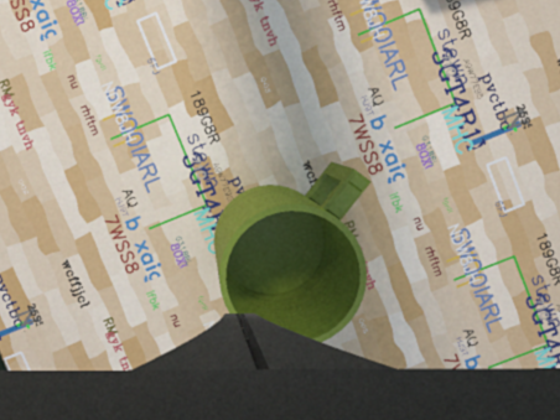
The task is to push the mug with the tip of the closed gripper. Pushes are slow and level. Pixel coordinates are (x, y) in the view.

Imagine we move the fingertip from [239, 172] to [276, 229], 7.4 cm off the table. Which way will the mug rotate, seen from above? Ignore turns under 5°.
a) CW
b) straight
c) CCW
b
